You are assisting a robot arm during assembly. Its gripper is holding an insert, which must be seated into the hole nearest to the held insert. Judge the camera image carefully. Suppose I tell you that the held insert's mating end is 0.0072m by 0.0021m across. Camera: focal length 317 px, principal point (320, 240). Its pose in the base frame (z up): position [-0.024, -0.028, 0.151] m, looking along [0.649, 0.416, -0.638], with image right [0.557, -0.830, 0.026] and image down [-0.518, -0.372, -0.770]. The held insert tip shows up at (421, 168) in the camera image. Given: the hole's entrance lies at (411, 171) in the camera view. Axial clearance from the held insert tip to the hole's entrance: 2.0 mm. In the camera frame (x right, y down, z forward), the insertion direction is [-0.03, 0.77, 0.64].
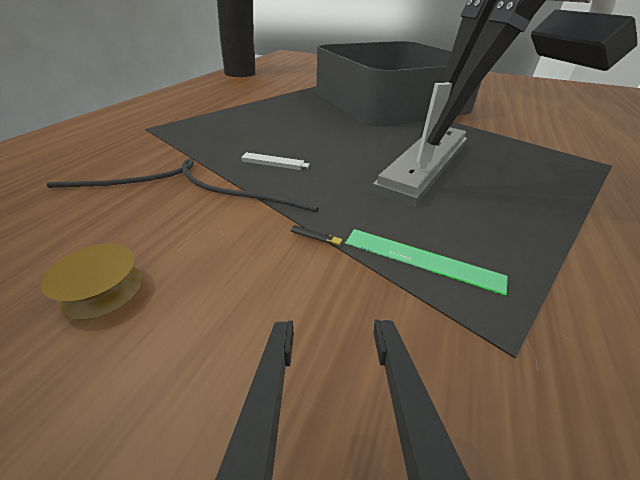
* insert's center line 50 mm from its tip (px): (437, 107)
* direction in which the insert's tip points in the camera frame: [-0.03, 0.78, 0.63]
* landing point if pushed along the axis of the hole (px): (421, 170)
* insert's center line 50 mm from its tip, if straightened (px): (437, 107)
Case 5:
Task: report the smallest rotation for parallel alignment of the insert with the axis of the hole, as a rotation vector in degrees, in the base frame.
[0, -1, 0]
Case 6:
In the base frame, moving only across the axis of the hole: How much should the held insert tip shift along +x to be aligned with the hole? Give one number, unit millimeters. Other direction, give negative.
-6
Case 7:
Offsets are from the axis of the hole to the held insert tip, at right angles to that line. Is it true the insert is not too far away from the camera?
No
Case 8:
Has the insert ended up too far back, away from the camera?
Yes
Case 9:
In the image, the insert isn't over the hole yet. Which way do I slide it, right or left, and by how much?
Left, 8 mm
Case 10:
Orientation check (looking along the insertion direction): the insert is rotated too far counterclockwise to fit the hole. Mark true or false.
False
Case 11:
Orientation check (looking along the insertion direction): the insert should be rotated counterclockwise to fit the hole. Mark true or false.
True
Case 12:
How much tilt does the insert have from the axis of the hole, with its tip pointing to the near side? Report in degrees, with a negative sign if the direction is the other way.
1
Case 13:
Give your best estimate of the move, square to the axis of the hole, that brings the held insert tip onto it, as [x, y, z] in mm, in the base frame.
[-6.2, 6.4, 0.0]
